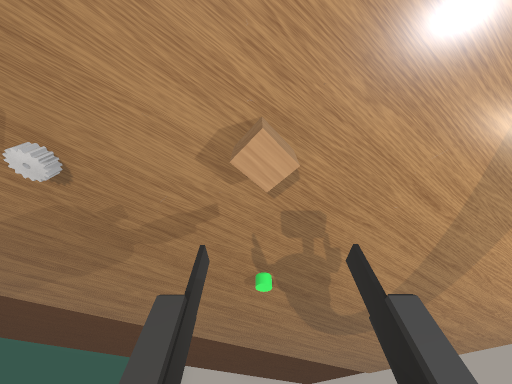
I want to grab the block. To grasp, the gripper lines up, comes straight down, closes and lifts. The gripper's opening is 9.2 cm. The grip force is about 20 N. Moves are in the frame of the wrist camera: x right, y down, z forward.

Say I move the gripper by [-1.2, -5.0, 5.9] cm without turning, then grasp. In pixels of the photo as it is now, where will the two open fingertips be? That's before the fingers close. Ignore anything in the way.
[211, 182] and [305, 180]

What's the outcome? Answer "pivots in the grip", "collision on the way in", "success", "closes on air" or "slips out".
slips out
